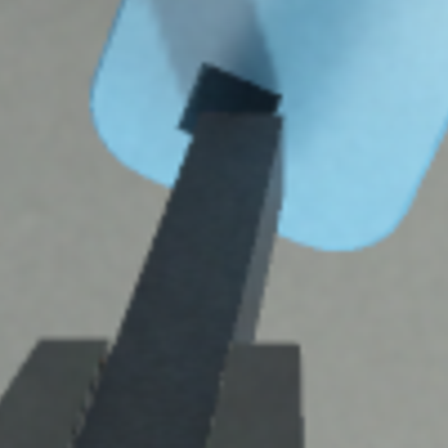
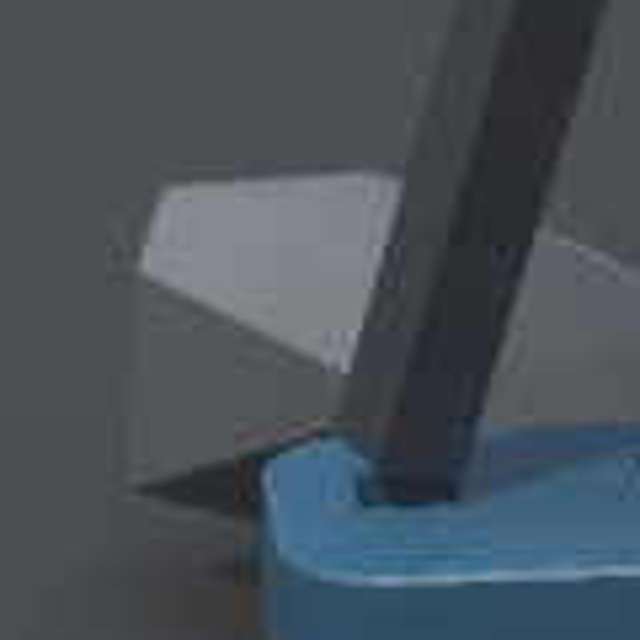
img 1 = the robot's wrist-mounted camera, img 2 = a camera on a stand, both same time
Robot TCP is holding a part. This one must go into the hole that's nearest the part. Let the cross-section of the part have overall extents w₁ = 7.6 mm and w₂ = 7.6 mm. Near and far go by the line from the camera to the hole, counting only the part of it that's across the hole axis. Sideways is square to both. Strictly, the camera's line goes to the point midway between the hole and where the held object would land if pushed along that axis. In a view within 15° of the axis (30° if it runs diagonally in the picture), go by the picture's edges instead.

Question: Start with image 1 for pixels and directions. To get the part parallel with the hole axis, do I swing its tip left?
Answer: No

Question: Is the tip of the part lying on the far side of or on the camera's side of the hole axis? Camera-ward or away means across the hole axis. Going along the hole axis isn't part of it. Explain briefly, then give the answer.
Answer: Image 1: tip at (242, 153), hole at (229, 112)
Image 2: tip at (396, 454), hole at (407, 488)
Let g be the gap along the axis, d the offset away from image 1's camera, and s the offset to the right in image 1
s ≈ 2.7 mm
In image 1 it looks 2.8 mm out along the axis: 0.55 g + 0.84 d - 0.01 s = 2.8
In image 2 it looks 2.6 mm out along the axis: 0.94 g - 0.02 d - 0.35 s = 2.6
Solving: g = 3.8 mm, d = 0.9 mm
Answer: Far side

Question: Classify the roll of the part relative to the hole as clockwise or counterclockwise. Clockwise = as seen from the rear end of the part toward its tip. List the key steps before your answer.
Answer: Across its tip, its midline runs from (200, 152) to (284, 154)
Matched to the hole, that would run from (203, 137) to (281, 169)
So it's rolled about 22° counterclockwise
Answer: Counterclockwise

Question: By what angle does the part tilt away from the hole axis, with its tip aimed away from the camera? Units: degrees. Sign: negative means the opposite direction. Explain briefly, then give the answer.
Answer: If it were straight, the part would be seen about 34° from end-on
It's seen about 18° from end-on
Its rear end leans 34 - 18 = 16° towards the camera, so its tip points away from the camera
Answer: 16

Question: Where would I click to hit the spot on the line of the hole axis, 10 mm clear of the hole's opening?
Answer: (201, 168)

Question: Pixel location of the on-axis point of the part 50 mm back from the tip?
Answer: (178, 379)

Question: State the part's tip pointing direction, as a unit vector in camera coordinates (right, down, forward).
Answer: [0.03, -0.25, 0.97]

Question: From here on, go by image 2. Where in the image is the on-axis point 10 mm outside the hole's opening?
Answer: (405, 365)

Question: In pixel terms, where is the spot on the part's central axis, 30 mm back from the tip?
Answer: (504, 89)

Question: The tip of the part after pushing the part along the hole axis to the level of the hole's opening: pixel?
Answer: (397, 500)

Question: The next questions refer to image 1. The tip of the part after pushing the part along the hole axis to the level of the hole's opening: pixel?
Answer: (252, 132)

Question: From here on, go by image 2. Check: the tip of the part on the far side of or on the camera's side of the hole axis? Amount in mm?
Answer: Camera's side, 2.8 mm
